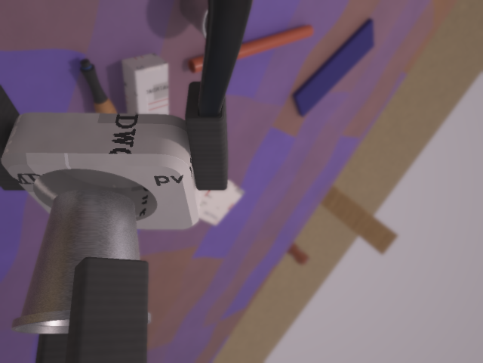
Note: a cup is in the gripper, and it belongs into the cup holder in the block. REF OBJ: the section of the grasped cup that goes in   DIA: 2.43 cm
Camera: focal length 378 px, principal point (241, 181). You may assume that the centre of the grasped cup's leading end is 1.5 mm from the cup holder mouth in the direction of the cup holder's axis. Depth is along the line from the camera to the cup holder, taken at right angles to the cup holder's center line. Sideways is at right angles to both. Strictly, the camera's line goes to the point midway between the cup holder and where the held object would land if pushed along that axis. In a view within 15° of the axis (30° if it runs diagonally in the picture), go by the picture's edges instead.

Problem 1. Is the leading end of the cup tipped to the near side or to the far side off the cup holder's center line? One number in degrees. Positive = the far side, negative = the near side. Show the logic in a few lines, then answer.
Leading end at (95, 205)
10 mm back along its center line: (92, 235)
If it were straight, that would be at (88, 234)
The difference has a component of 0.4 px to the far side
At about 1.14 px/mm, that's 0.4 / 1.14 = 0.4 mm
Its back end leans asin(0.4 / 10) = 2° that way, so its leading end points to the near side
So: -2
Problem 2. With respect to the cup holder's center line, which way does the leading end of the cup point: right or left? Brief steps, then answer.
Leading end at (95, 205)
10 mm back along its center line: (92, 235)
If it were straight, that would be at (88, 234)
The difference has a component of 3.9 px right
At about 3.46 px/mm, that's 3.9 / 3.46 = 1.1 mm
Its back end leans asin(1.1 / 10) = 6° that way, so its leading end points left
So: Left
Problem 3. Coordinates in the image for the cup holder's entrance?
(97, 199)
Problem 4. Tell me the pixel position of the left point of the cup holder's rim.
(33, 188)
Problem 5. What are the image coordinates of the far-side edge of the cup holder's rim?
(93, 221)
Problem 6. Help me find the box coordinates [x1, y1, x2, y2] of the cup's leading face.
[53, 189, 134, 218]
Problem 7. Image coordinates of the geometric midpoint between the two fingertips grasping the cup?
(88, 283)
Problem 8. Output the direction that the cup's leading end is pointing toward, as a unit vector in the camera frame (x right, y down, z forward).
[-0.09, -0.90, 0.43]
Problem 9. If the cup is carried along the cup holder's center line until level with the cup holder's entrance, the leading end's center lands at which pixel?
(96, 201)
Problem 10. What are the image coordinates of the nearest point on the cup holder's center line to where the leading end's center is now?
(96, 203)
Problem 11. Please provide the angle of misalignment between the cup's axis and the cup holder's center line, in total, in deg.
7 degrees
